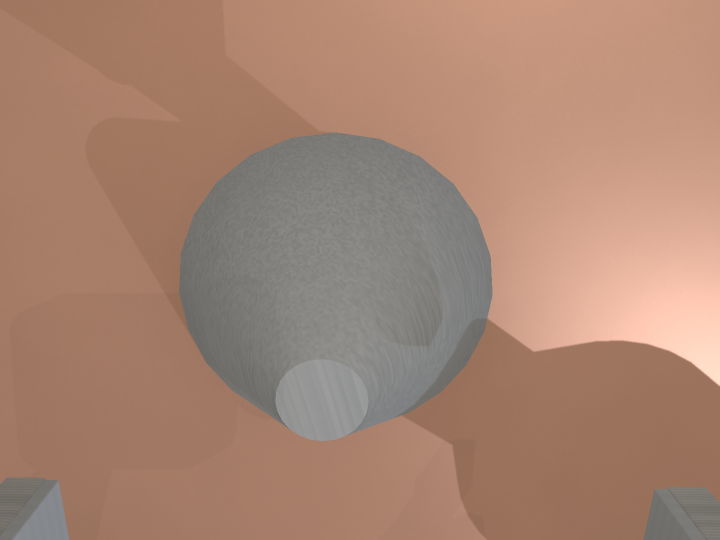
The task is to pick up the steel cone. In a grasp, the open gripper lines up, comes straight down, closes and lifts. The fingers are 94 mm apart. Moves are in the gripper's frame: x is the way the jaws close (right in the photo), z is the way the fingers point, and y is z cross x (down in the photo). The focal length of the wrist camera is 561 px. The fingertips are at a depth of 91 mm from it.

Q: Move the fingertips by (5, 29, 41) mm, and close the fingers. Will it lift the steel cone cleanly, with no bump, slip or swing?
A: No
